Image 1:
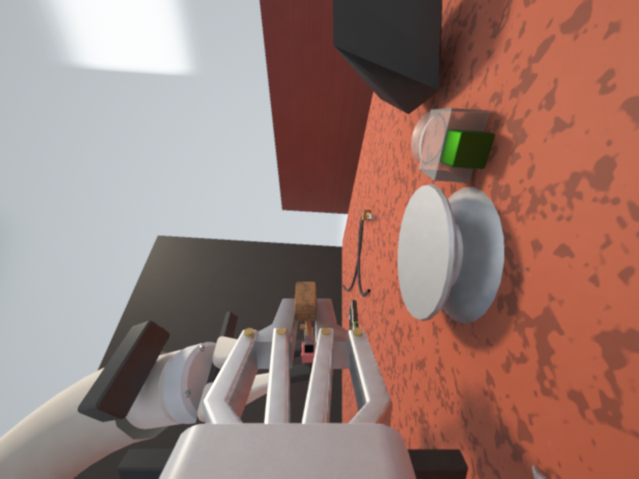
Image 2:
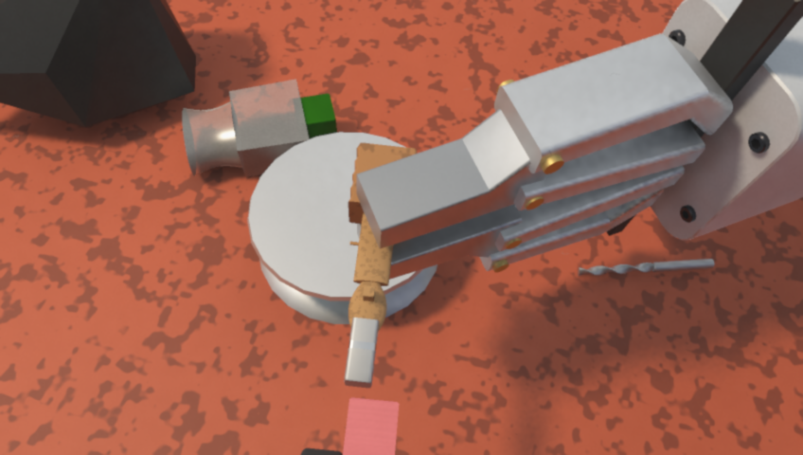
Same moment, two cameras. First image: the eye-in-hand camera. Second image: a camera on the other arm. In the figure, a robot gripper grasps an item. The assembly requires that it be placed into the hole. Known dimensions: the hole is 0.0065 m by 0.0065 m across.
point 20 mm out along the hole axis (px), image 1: [308, 334]
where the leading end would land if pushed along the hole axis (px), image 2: [355, 402]
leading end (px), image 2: [357, 384]
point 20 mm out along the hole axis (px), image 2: [383, 312]
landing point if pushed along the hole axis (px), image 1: [309, 343]
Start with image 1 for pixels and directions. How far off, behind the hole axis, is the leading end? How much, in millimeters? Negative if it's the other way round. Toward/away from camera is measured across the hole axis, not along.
+3.7
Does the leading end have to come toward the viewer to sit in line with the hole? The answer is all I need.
yes
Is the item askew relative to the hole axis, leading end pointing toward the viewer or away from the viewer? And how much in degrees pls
away, 0.6°
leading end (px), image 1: [309, 340]
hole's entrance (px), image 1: [309, 348]
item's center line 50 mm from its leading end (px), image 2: [384, 181]
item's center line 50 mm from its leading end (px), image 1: [305, 299]
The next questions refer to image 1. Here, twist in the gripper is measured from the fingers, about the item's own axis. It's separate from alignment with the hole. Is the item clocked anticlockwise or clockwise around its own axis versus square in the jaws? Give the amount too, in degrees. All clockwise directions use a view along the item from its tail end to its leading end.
Unclear from this view: somewhere between 12.0° clockwise and 16.0° anticlockwise. A closer look or another angle would help.
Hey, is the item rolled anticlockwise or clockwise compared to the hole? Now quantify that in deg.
Hard to tell from this view: somewhere between 12.0° clockwise and 17.0° anticlockwise. I'd look again from closer, or from another side.
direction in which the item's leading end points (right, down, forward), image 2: [-0.10, 0.88, -0.46]
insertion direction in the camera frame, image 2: [-0.08, 0.88, -0.47]
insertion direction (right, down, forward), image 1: [0.00, 0.72, 0.69]
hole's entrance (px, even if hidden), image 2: [374, 404]
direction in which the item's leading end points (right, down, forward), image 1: [0.02, 0.71, 0.70]
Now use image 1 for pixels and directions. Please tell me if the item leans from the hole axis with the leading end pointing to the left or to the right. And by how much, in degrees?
right, 0.9°
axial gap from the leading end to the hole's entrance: 3.8 mm
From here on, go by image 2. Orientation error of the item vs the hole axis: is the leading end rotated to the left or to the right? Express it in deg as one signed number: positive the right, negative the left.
-0.7
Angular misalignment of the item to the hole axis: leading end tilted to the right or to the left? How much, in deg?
left, 0.7°
